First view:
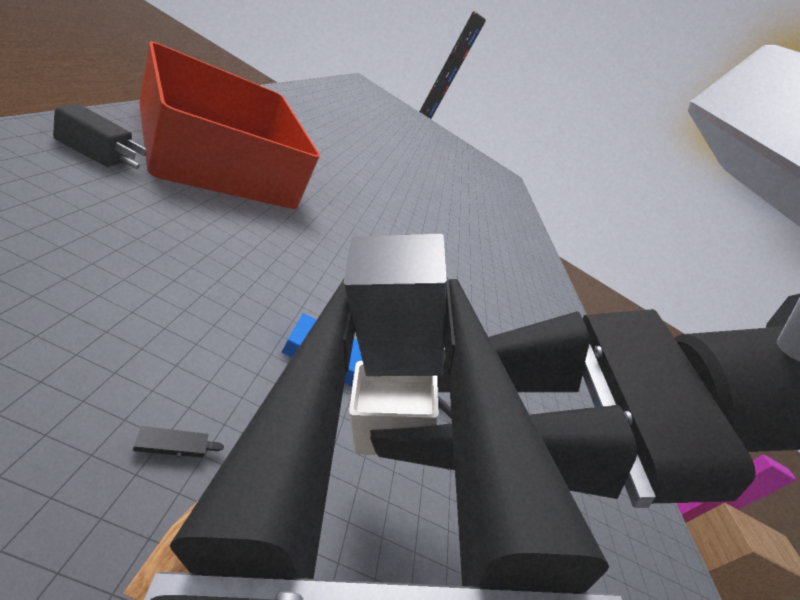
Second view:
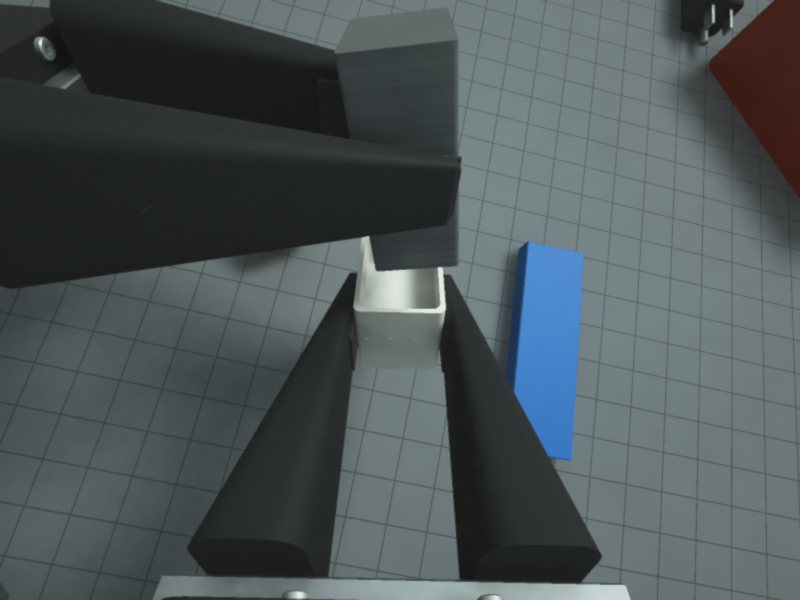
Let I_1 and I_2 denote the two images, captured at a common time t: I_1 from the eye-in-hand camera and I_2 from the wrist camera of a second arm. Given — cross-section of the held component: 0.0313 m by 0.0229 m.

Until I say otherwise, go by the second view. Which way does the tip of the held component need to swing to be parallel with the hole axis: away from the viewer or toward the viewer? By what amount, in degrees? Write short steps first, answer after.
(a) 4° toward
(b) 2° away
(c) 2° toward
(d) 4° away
If it were straight, the held component would be seen about 51° from end-on
It's seen about 55° from end-on
Its tail end leans 55 - 51 = 4° away from the viewer, so its tip points toward the viewer
=> d
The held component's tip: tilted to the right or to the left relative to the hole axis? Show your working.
Tip at [416, 235]
50 mm back along its center line: [398, 42]
If it were straight, that would be at [427, 45]
The difference has a component of 28.6 px to the left
At about 4.77 px/mm, that's 28.6 / 4.77 = 6.0 mm
Its tail end leans asin(6.0 / 50) = 7° that way, so its tip points to the right
=> Right
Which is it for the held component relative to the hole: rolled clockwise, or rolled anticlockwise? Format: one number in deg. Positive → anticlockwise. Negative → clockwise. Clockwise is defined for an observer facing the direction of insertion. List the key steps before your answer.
Across its tip, its midline runs from [378, 238] to [454, 232]
Matched to the hole, that would run from [378, 238] to [454, 232]
So it's rolled about 0°
=> 0
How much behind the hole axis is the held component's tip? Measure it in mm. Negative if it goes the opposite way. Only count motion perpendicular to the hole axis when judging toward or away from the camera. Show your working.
The second view: tip at [416, 235], hole at [400, 270]
The first view: tip at [404, 352], hole at [395, 387]
Let g be the gap along the axis, d the offset away from the second view's camera, and s the offset to the right in the second view
s ≈ 4.6 mm
In the second view it looks 10.5 mm out along the axis: 0.72 g + 0.7 d - 0.02 s = 10.5
In the first view it looks 4.0 mm across the axis (right is positive): -1.0 d + 0.06 s = 4.0
Solving: g = 18.3 mm, d = -3.7 mm
=> -3.7
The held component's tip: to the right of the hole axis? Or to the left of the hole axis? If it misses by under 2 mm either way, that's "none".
Right
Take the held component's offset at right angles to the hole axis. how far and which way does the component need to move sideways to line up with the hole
4.6 mm left
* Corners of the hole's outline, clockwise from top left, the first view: [359, 363], [433, 365], [434, 414], [352, 411]
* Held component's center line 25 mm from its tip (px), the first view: [401, 313]
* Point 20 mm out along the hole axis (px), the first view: [395, 357]
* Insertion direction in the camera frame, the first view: [-0.01, 0.75, 0.66]
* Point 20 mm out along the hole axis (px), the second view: [401, 222]
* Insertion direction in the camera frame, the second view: [-0.01, 0.66, 0.75]
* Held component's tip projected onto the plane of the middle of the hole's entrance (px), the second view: [413, 278]
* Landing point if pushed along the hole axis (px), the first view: [404, 379]
